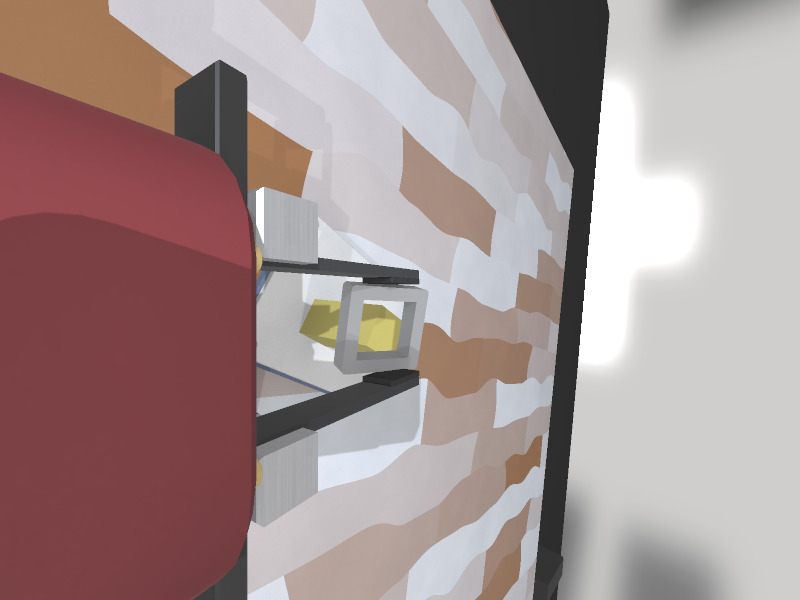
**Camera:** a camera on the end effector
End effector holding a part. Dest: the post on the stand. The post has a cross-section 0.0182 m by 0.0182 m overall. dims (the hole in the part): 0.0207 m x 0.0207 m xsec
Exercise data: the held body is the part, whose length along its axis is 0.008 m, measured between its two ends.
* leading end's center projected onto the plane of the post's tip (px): (354, 321)
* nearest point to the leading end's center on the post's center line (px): (408, 337)
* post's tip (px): (387, 333)
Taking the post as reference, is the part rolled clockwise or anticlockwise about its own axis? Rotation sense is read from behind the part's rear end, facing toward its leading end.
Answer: anticlockwise
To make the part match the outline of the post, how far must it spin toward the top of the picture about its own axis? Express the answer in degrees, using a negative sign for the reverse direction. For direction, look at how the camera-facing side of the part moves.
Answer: 28
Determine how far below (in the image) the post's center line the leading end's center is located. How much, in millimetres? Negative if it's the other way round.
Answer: -3
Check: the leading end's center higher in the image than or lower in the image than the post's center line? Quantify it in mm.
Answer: 3 mm higher
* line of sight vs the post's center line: 50°
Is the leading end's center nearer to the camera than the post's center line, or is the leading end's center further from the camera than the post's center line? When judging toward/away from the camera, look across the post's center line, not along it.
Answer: nearer
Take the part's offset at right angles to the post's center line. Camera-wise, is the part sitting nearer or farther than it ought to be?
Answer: nearer
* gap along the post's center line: 11 mm
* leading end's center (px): (376, 324)
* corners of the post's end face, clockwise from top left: (382, 305), (405, 323), (391, 360), (366, 345)
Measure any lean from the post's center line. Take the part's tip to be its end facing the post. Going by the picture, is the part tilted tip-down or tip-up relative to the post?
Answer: tip-up
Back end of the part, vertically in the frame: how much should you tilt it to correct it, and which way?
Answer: 12°, up
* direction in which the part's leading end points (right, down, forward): [-0.51, -0.20, 0.84]
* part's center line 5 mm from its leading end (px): (383, 328)
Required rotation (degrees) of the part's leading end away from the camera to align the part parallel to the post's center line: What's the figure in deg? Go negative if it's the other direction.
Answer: -18
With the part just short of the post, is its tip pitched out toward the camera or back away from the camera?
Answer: Back away from the camera
